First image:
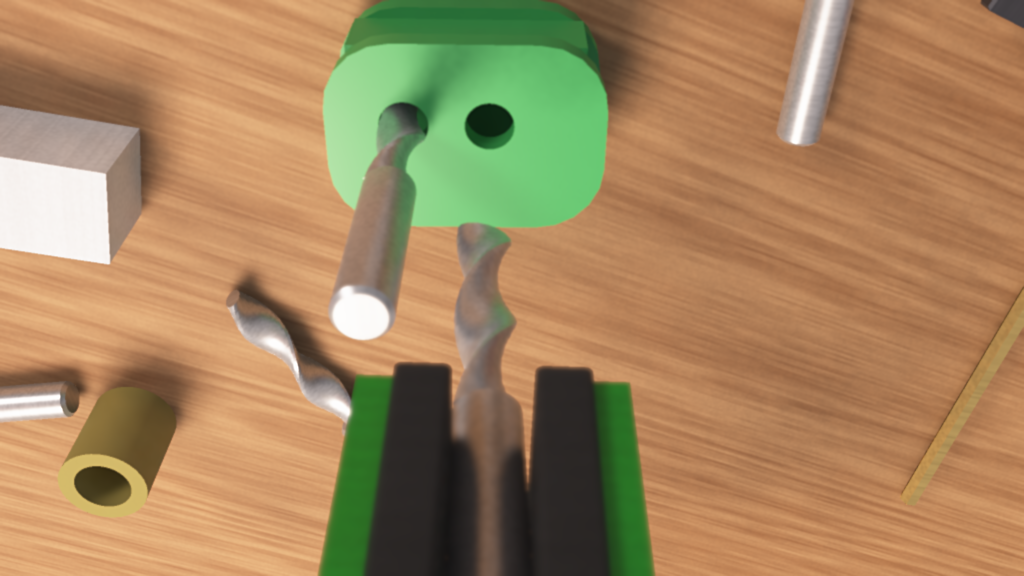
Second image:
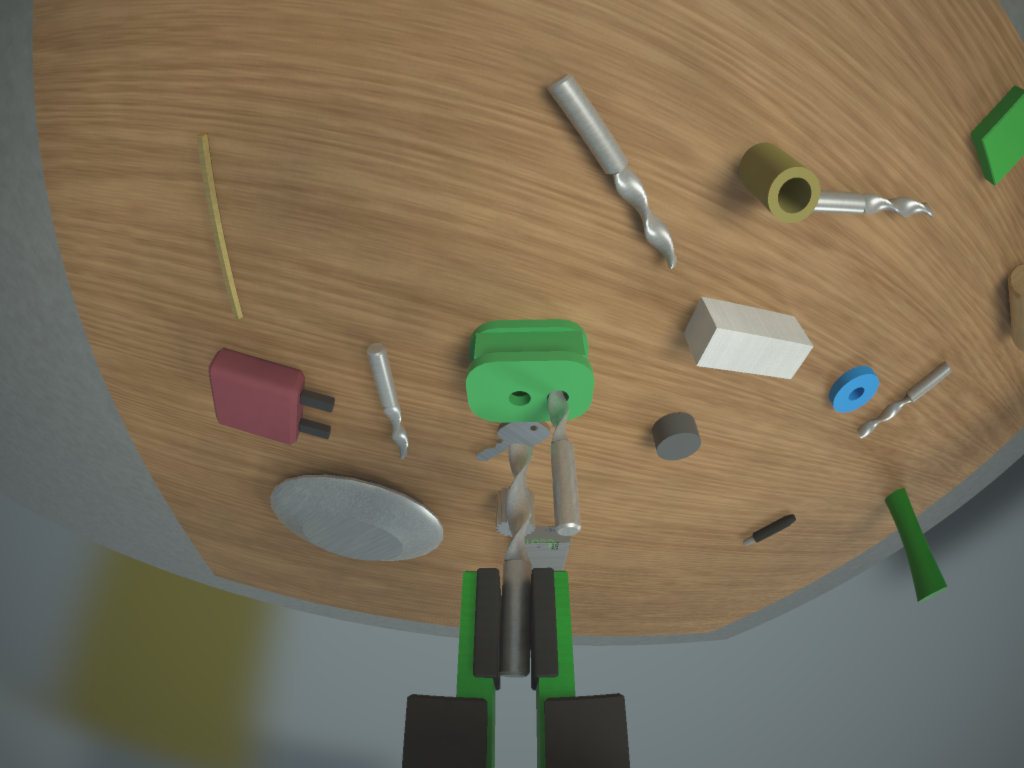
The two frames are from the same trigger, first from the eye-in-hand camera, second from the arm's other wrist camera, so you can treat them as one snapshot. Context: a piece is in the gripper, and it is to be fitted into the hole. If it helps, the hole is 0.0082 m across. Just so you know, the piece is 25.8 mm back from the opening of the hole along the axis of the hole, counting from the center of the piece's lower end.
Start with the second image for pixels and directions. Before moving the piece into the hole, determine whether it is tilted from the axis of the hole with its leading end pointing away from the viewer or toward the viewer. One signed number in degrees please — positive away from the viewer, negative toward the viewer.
-0.9

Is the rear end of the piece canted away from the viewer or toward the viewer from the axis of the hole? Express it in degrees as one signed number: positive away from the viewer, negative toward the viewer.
+0.9

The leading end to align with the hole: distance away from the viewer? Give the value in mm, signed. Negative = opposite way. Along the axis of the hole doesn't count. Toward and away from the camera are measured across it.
+5.2

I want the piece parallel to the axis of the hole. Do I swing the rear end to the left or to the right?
right

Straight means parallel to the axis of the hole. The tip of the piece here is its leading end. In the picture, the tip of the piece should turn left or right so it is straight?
left

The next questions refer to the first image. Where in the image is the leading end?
[484, 234]

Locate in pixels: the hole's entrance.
[489, 126]

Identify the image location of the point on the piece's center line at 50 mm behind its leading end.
[488, 479]

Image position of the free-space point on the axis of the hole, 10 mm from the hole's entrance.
[488, 153]

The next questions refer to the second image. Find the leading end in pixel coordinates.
[520, 447]

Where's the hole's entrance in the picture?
[519, 398]

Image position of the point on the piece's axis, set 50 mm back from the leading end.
[516, 598]

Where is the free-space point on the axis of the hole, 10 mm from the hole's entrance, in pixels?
[520, 419]

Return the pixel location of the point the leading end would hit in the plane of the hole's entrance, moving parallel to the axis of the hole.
[520, 389]

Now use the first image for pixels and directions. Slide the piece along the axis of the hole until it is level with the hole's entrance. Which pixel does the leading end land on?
[488, 155]

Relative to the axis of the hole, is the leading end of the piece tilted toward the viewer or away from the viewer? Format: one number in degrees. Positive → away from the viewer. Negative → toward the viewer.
+1.0
